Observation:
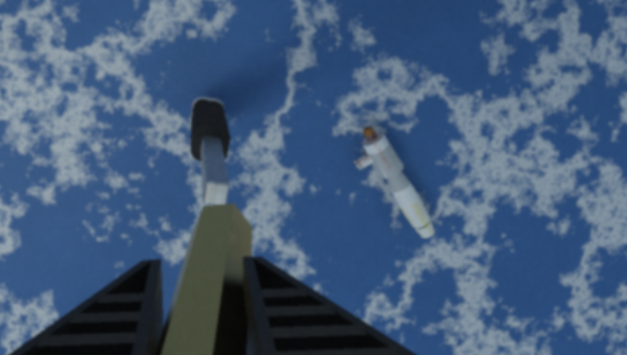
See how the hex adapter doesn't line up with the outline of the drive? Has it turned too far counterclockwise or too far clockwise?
clockwise

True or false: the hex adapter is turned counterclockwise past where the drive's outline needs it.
False

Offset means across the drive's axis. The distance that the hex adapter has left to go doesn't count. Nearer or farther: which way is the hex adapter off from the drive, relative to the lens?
Farther

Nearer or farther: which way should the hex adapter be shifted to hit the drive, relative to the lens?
Nearer

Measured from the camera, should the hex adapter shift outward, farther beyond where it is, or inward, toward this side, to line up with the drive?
Inward

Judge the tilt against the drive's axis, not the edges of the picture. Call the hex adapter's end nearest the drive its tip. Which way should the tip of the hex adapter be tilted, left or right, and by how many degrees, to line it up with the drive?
Left, 8 degrees

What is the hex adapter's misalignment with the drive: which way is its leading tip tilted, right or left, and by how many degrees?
Right, 8 degrees

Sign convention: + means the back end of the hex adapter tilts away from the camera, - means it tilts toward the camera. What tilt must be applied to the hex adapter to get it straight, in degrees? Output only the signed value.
+2

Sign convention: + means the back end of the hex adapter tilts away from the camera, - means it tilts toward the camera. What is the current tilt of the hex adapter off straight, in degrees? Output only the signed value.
-2

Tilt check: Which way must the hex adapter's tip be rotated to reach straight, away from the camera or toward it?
The tip must be rotated 2° toward the camera.
